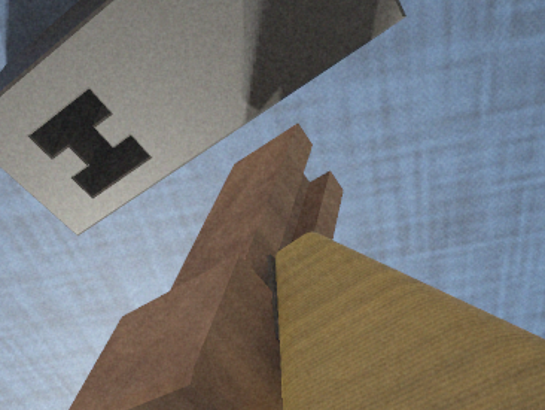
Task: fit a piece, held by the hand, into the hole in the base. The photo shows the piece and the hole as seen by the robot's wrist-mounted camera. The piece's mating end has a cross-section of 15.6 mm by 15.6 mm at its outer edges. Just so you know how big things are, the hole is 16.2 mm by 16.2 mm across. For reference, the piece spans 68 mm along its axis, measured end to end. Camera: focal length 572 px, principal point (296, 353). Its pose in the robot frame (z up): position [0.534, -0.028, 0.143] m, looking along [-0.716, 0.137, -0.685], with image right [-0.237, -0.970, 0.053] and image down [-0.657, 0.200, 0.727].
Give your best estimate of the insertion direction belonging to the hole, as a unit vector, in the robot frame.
[0.00, 0.00, -1.00]

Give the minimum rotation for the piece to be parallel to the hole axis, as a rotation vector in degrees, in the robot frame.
[12, -4, 0]

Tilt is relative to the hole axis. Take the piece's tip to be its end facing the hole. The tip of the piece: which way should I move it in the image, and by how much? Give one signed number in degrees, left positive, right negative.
13°

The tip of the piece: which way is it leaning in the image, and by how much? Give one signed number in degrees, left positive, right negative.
-13°

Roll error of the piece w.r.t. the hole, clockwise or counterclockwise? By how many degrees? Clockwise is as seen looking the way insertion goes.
Counterclockwise, 3 deg

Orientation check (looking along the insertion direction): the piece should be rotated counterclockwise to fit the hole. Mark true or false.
False

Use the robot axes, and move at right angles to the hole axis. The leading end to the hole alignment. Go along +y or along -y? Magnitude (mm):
+y, 37 mm

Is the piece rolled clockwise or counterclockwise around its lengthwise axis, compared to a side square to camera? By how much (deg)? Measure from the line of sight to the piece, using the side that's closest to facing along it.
Clockwise, 36 deg

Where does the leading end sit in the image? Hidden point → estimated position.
(289, 175)

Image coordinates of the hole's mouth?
(90, 146)

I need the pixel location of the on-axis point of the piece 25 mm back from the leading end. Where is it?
(263, 248)

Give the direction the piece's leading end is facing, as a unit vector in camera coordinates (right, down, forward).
[0.17, -0.70, 0.69]

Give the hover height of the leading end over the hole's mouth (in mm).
7 mm

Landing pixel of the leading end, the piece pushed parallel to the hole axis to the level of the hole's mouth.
(287, 157)

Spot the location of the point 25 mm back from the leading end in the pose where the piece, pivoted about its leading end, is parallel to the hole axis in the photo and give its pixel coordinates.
(296, 252)
